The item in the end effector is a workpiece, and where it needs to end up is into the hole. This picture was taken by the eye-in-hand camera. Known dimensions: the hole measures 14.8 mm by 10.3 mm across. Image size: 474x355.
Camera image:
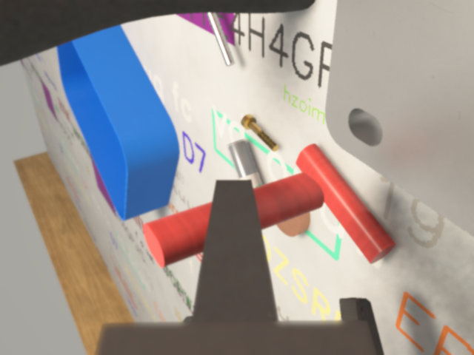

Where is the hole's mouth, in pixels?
(364, 127)
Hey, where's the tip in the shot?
(309, 190)
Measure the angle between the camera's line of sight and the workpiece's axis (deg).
56
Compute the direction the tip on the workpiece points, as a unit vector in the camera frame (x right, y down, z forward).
[0.86, -0.27, 0.44]
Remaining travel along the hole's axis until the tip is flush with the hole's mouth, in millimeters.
17.6 mm
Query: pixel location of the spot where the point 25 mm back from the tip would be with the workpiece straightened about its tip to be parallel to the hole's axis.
(243, 217)
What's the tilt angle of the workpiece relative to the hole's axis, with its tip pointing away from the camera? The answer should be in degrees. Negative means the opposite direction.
+2
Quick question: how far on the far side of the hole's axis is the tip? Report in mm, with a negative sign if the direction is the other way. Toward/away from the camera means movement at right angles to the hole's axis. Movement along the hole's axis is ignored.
+14.4
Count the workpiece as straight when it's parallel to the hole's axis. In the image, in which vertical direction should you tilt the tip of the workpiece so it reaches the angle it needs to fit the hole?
Up
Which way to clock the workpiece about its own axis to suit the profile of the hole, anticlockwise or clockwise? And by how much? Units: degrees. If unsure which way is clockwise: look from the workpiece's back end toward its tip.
0°
